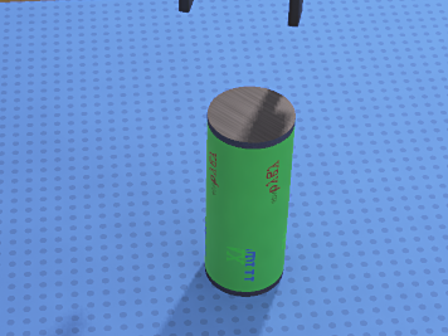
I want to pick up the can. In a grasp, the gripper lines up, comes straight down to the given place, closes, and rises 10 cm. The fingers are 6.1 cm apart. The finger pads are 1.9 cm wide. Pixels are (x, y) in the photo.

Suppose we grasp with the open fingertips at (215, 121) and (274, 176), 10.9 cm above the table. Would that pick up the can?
Yes
